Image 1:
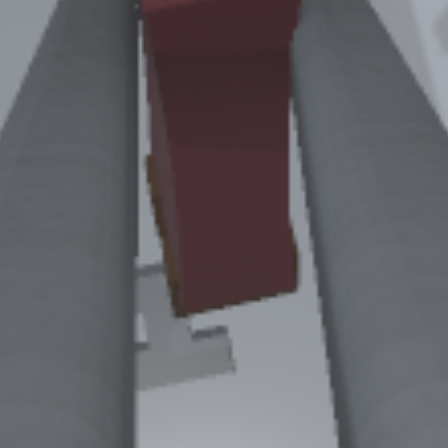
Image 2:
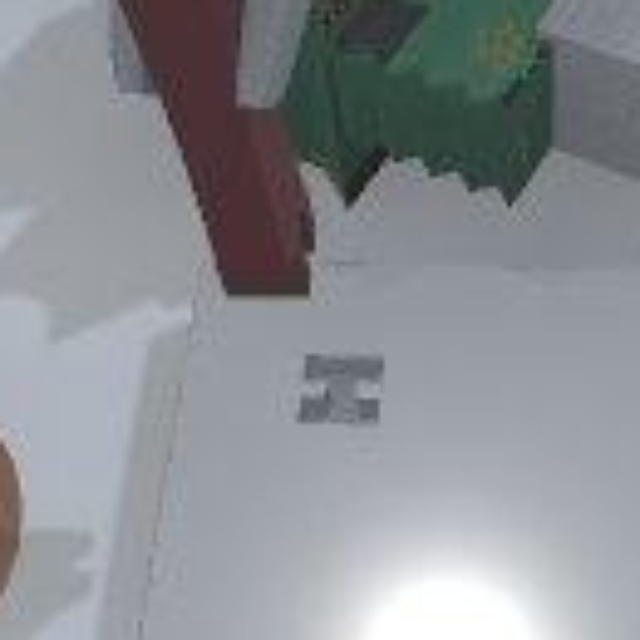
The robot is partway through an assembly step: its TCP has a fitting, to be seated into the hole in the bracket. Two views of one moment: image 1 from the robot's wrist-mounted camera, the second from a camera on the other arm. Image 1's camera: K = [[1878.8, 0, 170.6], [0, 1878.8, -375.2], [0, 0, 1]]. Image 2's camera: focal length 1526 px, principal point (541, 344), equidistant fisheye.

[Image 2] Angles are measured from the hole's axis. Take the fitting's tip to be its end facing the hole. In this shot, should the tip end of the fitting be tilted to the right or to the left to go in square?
It should be tilted to the left.
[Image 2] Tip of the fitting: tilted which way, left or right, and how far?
2° to the right
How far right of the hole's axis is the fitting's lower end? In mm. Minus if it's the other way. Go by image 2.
-5.1
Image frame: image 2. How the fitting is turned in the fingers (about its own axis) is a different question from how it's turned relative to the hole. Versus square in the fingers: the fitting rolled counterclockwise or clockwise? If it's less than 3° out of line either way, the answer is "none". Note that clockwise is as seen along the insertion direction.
Counterclockwise
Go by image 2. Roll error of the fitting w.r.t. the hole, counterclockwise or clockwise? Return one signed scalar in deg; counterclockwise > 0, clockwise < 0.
1
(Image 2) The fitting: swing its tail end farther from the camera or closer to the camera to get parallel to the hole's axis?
Farther
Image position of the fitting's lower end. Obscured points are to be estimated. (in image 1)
(222, 245)
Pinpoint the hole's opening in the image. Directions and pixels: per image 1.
(167, 322)
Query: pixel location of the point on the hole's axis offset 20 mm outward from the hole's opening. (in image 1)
(162, 281)
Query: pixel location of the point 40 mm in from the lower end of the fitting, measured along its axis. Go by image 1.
(209, 43)
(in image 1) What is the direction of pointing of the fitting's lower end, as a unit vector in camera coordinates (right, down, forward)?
[0.04, 0.60, 0.80]
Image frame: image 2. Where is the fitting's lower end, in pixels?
(272, 263)
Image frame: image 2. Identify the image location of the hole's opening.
(341, 389)
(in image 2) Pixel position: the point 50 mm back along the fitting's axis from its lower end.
(194, 7)
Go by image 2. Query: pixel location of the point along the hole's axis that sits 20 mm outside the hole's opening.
(323, 306)
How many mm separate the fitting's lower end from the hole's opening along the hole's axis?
29.3 mm
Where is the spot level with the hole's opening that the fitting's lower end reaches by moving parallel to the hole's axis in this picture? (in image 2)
(304, 389)
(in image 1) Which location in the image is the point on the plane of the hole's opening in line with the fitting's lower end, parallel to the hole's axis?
(220, 310)
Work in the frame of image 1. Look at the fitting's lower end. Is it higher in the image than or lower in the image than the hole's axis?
Higher
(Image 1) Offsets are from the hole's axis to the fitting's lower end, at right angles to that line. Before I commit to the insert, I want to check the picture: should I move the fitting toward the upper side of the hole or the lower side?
Move it toward the lower side in the picture.
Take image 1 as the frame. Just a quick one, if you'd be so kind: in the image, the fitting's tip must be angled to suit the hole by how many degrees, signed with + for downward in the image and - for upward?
-7°
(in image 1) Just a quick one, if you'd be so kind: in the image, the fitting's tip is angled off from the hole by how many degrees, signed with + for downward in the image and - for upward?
+7°
